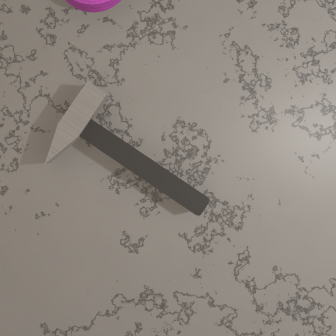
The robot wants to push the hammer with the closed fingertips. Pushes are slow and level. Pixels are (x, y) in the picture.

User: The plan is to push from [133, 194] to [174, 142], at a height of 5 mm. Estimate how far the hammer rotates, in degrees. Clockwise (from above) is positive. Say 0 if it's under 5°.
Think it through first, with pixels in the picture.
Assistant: In the picture, it goes mostly up.
The center of mass is at [84, 123].
The push's line passes right of the center of mass.
Pushing up, right of the center of mass, turns it counterclockwise.
Answer: -36
